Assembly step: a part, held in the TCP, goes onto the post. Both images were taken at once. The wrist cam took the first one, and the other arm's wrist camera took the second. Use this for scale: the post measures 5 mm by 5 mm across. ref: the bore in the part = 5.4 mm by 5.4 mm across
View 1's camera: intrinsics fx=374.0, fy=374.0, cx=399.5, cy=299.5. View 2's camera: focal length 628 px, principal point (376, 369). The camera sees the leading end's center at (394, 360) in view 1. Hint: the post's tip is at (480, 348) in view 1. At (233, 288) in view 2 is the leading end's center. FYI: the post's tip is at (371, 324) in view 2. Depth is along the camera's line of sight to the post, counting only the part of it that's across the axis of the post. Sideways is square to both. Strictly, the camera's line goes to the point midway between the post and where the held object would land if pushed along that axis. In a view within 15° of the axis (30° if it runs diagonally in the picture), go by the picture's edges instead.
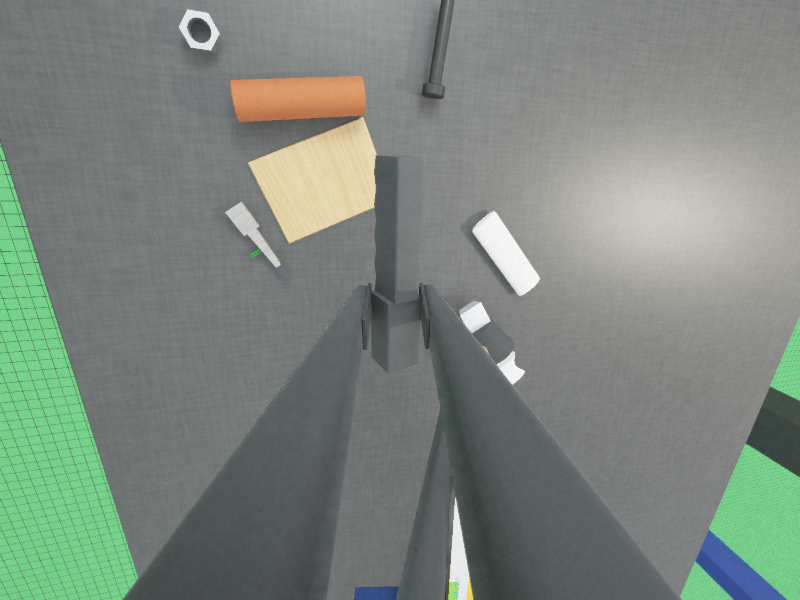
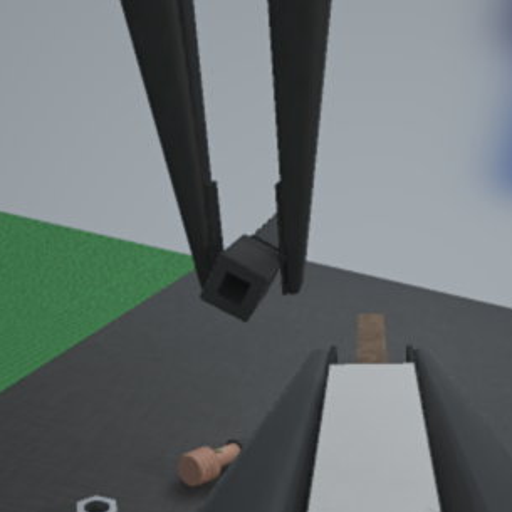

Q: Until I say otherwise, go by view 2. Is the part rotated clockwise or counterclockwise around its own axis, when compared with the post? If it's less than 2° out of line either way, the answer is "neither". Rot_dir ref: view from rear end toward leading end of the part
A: counterclockwise
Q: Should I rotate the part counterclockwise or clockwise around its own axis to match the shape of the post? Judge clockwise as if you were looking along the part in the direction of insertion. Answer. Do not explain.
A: clockwise
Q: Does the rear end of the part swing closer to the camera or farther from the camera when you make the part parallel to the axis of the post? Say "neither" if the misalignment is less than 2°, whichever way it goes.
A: neither
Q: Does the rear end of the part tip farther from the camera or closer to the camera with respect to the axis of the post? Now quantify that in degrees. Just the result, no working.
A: closer, 1°
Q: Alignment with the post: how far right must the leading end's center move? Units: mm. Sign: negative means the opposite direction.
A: 28.6
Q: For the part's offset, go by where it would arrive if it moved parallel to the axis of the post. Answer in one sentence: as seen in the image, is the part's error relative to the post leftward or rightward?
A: Its error is leftward.
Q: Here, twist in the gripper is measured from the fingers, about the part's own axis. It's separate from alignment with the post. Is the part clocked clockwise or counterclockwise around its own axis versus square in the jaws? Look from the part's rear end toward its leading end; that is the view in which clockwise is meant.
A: counterclockwise
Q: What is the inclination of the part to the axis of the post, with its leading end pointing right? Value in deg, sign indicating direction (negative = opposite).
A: -1
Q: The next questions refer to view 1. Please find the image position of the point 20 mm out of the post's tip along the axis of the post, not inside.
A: (485, 290)
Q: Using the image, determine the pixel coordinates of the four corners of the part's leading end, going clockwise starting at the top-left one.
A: (370, 356), (400, 348), (419, 364), (387, 374)
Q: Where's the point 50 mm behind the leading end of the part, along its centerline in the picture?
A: (397, 190)
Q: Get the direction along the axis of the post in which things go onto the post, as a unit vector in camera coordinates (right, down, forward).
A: [0.01, 0.92, 0.38]
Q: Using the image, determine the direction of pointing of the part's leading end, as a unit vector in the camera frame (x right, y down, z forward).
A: [-0.02, 0.92, 0.39]
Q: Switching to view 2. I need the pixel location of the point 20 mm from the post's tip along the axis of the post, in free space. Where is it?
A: (370, 297)
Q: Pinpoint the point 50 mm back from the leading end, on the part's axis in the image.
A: (274, 241)
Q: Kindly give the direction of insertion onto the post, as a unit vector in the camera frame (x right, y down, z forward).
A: [0.01, 0.38, -0.93]
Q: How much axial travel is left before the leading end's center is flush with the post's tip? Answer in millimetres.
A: 0.6 mm
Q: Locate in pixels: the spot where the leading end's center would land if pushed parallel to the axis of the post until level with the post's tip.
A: (233, 289)
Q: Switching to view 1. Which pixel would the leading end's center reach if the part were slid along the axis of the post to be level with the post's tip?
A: (394, 362)
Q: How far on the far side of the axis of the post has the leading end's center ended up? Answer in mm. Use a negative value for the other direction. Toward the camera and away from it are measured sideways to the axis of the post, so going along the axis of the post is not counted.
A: -11.2
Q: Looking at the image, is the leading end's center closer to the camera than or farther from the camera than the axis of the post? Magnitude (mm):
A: closer, 11.2 mm
